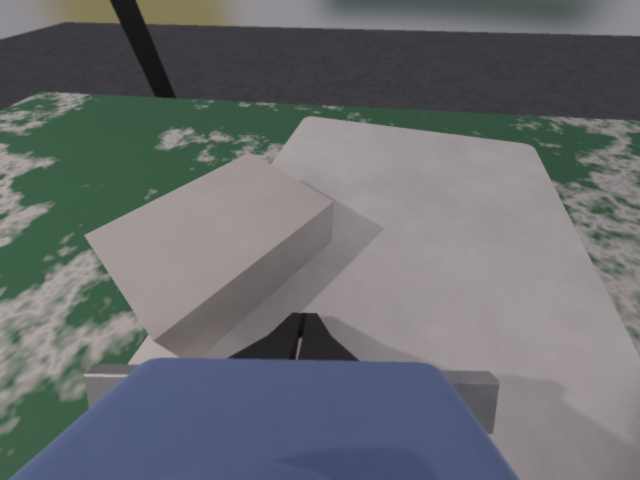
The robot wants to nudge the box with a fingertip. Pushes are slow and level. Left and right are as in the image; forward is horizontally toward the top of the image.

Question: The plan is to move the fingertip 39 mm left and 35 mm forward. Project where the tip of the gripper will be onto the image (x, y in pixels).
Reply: (247, 264)

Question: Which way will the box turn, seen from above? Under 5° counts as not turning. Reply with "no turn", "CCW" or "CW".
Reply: no turn
